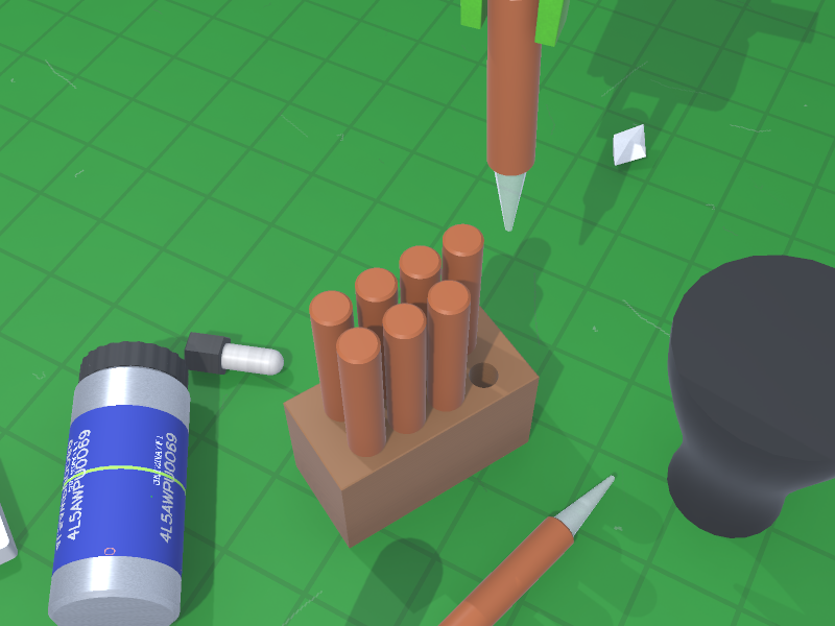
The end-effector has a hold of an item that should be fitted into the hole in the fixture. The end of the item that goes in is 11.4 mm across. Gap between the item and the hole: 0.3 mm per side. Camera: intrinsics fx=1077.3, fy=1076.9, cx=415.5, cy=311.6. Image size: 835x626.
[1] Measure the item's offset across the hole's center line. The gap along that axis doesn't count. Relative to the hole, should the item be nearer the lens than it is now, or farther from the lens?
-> Nearer
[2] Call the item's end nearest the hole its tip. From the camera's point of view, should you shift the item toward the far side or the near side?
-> The near side
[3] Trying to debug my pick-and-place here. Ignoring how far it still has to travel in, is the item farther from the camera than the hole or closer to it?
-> Farther
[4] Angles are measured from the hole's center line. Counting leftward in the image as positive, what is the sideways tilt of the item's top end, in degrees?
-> 3°
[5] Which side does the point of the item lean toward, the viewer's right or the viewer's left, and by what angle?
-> The viewer's right, 3°
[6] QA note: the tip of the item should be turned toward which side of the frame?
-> Left
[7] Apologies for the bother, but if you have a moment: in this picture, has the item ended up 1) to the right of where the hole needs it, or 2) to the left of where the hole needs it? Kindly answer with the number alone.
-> 1
